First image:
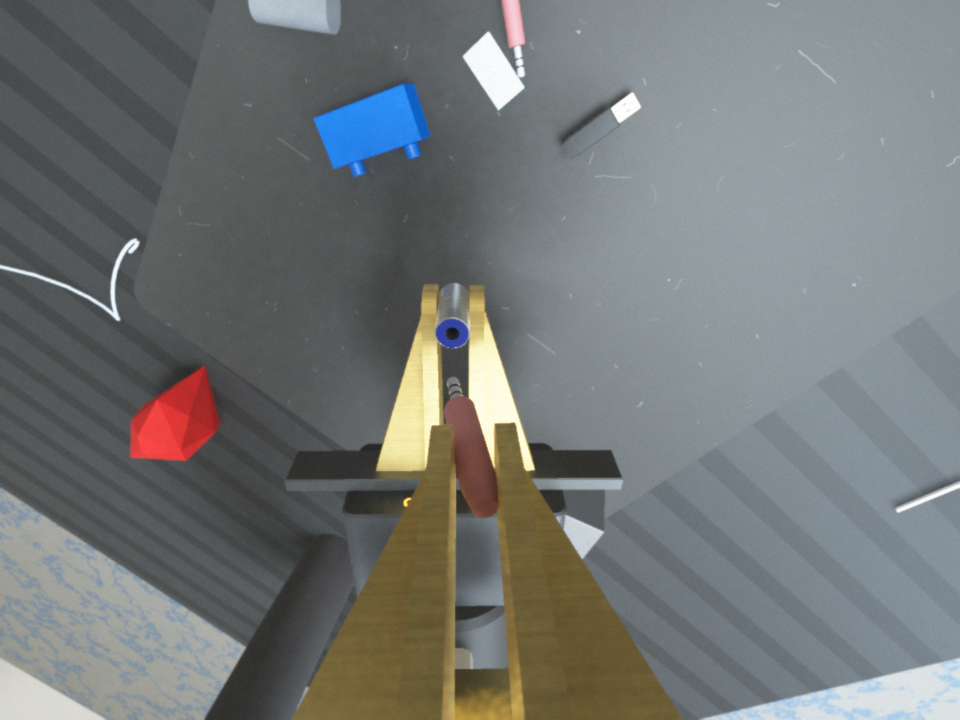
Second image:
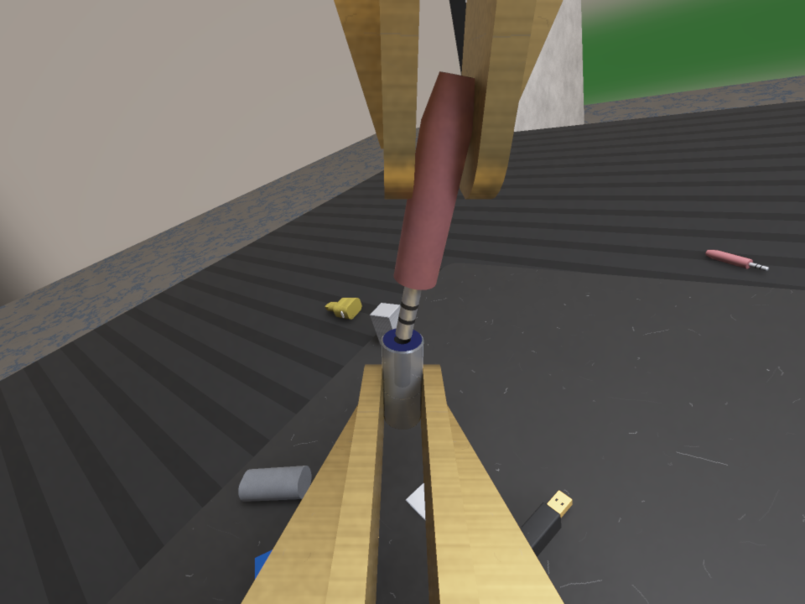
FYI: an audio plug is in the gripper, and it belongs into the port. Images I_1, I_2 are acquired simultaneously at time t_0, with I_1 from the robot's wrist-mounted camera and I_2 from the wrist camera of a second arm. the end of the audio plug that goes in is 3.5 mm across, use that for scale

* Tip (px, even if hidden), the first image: (452, 381)
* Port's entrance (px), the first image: (452, 333)
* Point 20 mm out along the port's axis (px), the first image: (450, 369)
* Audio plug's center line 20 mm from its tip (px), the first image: (463, 422)
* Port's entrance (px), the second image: (402, 339)
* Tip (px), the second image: (403, 336)
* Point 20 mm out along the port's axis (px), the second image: (402, 266)
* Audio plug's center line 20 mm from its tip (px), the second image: (420, 250)
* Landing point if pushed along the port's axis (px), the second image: (403, 368)
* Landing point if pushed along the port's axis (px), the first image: (453, 365)
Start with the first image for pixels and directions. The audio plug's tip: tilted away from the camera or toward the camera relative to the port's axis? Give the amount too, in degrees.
1 degree away
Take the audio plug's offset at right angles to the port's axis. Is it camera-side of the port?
No.
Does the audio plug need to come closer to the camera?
Yes.
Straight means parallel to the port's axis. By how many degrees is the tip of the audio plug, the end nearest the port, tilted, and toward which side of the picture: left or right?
9° to the left
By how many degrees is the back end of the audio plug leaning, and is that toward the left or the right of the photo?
9°, toward the right.
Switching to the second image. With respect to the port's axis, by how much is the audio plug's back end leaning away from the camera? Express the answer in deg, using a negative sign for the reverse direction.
0
